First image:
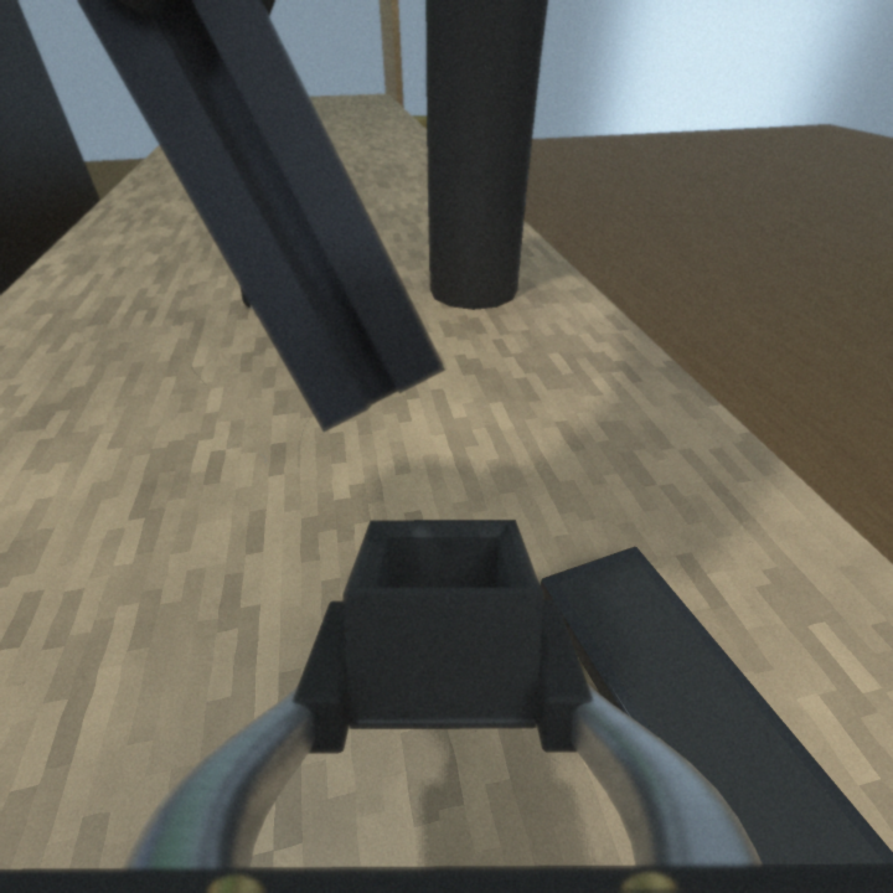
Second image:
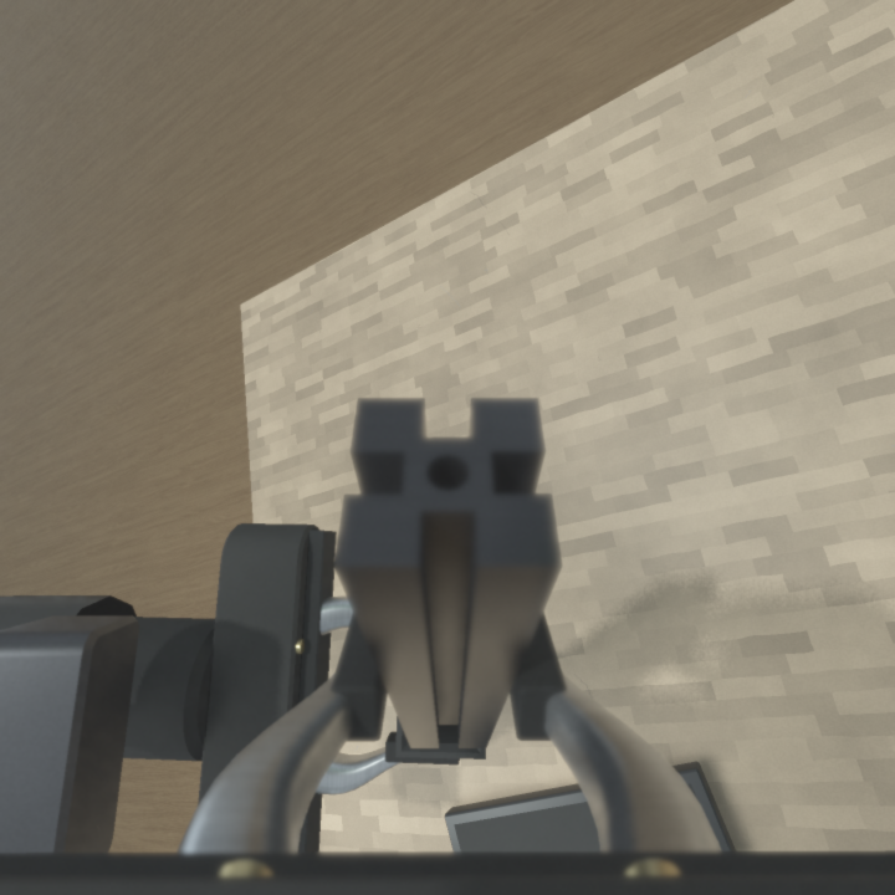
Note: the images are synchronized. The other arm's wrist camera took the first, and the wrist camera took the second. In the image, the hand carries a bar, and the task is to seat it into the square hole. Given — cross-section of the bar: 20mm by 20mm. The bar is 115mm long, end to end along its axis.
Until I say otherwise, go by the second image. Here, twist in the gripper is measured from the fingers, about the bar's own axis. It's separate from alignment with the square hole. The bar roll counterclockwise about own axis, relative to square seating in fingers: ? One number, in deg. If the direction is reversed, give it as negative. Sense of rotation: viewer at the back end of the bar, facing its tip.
0

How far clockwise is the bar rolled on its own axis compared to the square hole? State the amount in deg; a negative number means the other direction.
-1

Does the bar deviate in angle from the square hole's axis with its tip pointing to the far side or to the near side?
Far side

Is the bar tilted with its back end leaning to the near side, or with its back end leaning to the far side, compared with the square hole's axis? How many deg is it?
Near side, 27°

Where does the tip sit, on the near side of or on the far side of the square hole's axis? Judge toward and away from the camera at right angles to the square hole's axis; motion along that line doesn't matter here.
Near side

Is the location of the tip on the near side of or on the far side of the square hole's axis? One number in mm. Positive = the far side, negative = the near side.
-8.9

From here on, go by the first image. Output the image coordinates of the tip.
[389, 393]

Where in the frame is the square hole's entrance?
[443, 551]

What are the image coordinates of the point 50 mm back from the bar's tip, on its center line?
[225, 85]

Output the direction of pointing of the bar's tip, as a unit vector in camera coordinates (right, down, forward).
[0.45, 0.87, 0.21]

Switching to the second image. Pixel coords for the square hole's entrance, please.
[441, 709]

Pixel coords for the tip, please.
[448, 706]

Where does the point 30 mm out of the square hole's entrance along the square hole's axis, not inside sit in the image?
[438, 745]

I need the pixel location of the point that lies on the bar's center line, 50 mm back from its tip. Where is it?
[448, 655]

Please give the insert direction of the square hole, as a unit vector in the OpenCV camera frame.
[0.01, 0.18, 0.98]

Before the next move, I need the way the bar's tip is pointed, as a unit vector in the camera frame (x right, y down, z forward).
[0.00, 0.60, 0.80]

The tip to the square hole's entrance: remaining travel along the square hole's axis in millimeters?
26.9 mm

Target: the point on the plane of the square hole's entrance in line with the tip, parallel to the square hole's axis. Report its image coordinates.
[449, 680]

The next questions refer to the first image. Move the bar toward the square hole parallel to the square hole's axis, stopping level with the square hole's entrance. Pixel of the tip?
[393, 545]

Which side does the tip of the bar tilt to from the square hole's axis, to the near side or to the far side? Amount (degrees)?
Near side, 2°

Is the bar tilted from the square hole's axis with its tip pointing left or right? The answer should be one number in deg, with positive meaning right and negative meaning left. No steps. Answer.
27
